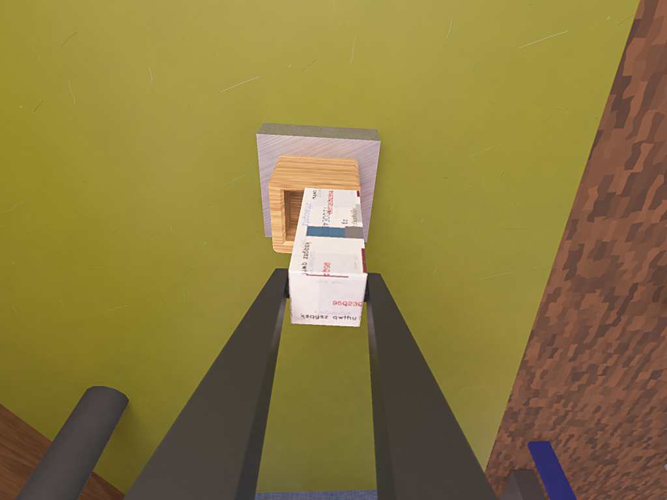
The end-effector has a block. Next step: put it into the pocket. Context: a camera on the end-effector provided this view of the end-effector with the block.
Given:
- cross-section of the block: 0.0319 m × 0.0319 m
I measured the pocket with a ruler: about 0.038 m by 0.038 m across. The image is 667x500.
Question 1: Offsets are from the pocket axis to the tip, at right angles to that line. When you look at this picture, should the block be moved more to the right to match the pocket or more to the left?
left
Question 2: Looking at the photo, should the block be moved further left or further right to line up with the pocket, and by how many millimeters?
Further left, 10.3 mm
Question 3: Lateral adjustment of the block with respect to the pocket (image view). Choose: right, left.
Left
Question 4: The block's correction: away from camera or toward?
Away from the camera.
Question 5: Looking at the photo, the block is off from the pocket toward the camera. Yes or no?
Yes
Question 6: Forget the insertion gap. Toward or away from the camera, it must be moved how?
Away from the camera
